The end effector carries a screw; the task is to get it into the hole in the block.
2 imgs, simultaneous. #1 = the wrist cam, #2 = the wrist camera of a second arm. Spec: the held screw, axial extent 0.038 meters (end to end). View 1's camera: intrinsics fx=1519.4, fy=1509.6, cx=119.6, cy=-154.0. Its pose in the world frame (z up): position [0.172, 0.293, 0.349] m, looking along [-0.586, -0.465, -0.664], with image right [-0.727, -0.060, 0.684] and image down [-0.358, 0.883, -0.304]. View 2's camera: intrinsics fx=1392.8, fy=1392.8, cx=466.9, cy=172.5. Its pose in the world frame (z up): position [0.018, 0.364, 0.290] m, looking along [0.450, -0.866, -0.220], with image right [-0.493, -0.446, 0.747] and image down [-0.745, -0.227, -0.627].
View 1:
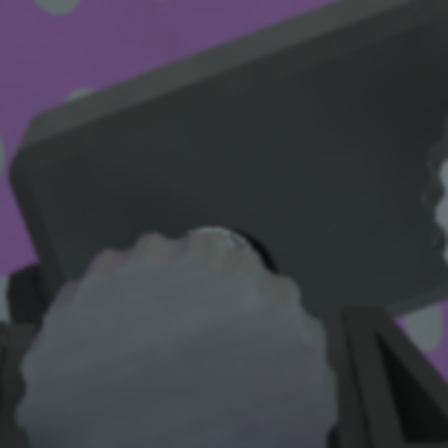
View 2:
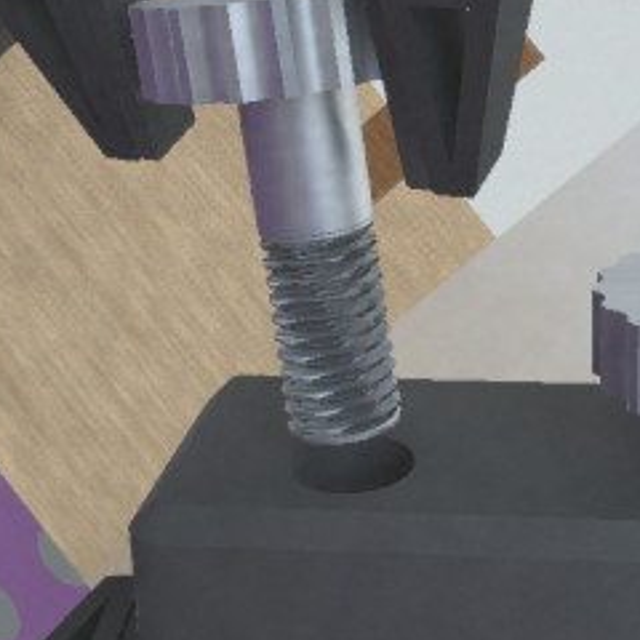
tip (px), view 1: (213, 274)
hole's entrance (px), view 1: (225, 281)
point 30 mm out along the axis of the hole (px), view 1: (243, 385)
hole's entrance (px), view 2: (352, 462)
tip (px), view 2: (346, 423)
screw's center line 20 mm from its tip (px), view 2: (312, 199)
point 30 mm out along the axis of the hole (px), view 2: (337, 120)
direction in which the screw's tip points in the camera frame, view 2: [0.12, 0.97, 0.22]
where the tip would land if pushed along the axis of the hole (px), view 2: (347, 452)
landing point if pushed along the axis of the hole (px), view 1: (211, 267)
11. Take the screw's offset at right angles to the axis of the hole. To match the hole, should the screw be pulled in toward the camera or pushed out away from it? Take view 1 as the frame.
Pushed out
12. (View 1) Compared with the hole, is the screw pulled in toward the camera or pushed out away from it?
Pulled in
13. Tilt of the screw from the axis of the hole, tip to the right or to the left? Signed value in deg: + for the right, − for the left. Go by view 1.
7
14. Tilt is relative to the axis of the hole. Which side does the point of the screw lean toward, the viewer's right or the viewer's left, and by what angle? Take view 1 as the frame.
The viewer's right, 7°
